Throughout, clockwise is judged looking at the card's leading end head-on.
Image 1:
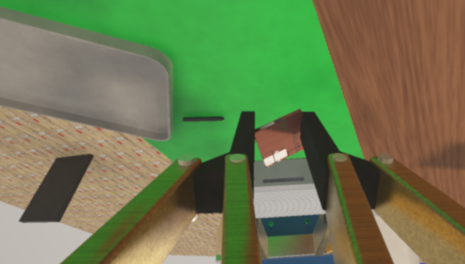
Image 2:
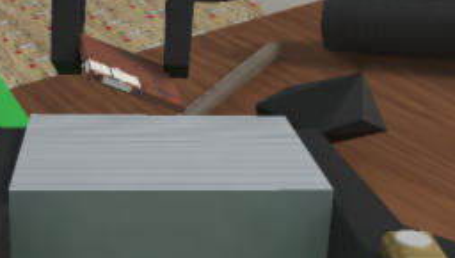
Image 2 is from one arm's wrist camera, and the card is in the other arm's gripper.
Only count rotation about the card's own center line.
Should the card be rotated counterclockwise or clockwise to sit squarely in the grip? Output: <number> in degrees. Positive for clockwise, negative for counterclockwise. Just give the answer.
-23
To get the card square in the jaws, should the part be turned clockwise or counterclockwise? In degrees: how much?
Counterclockwise, 23 deg
